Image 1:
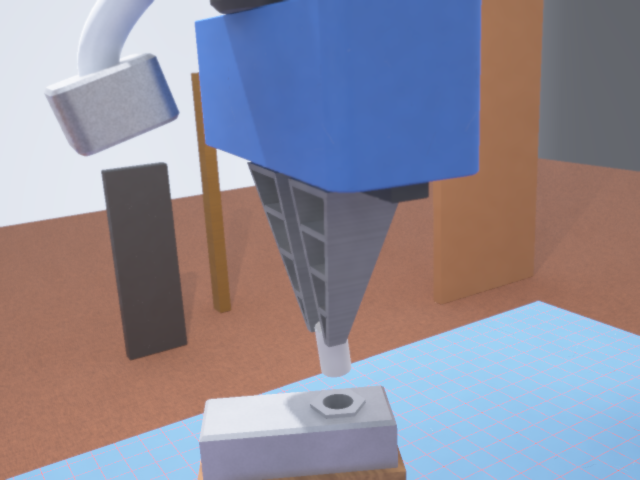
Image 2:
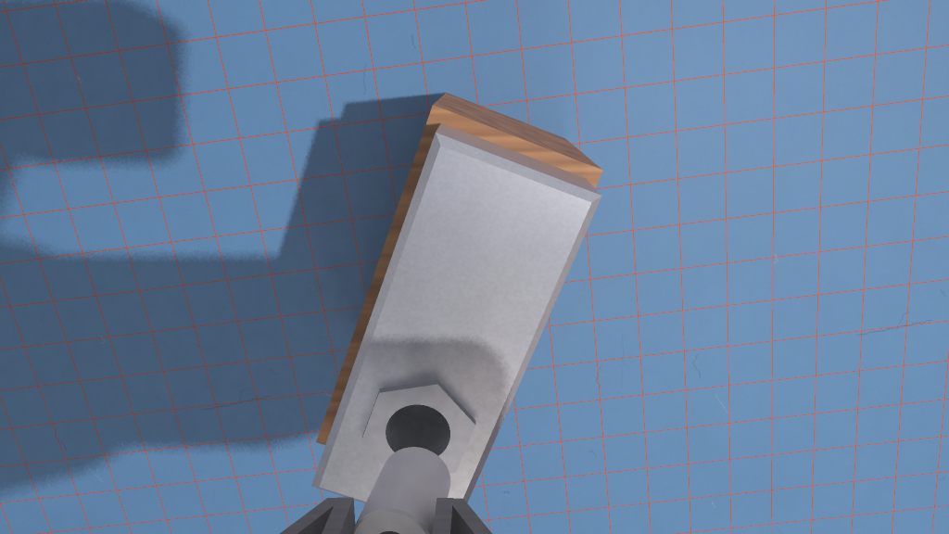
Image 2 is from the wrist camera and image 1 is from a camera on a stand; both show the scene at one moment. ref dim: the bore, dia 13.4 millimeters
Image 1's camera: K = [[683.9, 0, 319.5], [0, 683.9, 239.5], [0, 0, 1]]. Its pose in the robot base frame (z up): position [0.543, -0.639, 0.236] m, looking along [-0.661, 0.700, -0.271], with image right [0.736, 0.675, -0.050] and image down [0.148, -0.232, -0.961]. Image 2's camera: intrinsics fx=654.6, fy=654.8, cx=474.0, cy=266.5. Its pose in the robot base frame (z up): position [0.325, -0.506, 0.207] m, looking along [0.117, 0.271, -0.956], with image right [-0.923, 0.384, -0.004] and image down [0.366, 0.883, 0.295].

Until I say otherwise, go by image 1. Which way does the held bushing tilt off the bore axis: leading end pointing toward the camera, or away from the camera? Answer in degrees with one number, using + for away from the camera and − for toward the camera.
8
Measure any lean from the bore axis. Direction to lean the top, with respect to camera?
Away from the camera.
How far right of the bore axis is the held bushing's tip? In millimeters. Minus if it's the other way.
0
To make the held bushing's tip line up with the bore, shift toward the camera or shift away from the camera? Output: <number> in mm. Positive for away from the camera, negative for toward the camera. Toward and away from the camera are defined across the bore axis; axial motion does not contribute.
-1
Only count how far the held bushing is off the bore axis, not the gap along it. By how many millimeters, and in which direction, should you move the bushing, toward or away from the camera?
1 mm toward the camera
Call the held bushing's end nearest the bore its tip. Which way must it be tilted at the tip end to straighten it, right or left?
left
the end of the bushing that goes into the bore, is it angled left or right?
right
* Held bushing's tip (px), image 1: (336, 368)
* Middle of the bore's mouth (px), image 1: (337, 401)
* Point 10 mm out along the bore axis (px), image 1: (336, 380)
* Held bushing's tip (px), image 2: (415, 480)
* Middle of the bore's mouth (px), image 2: (418, 433)
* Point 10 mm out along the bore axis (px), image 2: (413, 461)
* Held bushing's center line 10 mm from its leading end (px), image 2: (405, 508)
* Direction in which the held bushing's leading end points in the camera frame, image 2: [0.09, -0.17, 0.98]
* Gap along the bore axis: 15 mm
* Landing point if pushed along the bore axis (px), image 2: (422, 435)
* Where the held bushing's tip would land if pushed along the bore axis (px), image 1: (337, 400)
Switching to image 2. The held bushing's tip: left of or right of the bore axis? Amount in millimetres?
1 mm right
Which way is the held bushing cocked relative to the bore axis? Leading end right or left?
Right
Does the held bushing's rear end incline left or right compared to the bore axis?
Left
